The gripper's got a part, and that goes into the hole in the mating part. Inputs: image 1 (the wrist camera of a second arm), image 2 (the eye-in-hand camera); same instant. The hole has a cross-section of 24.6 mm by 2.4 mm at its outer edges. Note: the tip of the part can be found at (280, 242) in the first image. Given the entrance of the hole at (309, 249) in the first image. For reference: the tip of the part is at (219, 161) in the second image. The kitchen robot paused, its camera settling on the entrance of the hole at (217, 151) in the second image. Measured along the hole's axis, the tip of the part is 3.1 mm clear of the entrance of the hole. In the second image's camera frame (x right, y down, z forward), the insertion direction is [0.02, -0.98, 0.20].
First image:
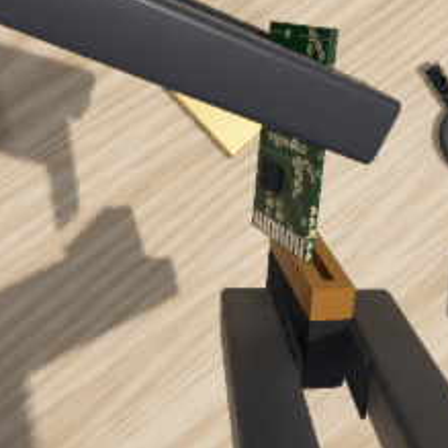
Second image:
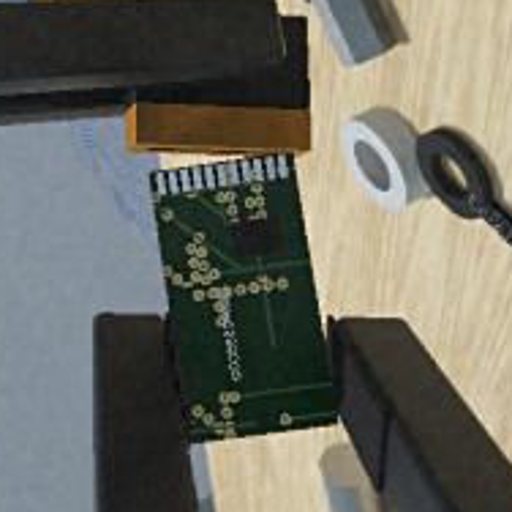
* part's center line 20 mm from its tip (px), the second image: (239, 283)
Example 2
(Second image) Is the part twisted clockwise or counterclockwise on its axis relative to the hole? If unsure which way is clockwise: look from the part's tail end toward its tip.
counterclockwise
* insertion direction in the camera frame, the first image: [0.00, 0.92, 0.40]
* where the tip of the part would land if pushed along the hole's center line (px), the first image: (279, 256)
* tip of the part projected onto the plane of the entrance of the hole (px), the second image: (219, 143)
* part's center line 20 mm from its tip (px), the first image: (289, 146)
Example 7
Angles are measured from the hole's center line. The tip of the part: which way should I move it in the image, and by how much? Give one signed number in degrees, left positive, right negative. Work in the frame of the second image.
-8°
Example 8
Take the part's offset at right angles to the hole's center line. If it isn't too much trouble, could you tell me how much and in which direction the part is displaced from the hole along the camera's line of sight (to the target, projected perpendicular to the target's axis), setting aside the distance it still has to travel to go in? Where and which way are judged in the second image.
7.4 mm toward the camera
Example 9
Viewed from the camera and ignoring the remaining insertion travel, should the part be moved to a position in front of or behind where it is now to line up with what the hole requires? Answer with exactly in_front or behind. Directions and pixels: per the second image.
behind
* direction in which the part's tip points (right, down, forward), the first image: [-0.05, 0.97, 0.23]
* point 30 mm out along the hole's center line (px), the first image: (323, 113)
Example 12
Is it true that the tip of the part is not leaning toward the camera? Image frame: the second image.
No
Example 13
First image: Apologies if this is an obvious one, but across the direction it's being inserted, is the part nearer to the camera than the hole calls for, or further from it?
nearer
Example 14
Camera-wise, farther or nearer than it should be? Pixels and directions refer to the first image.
Nearer
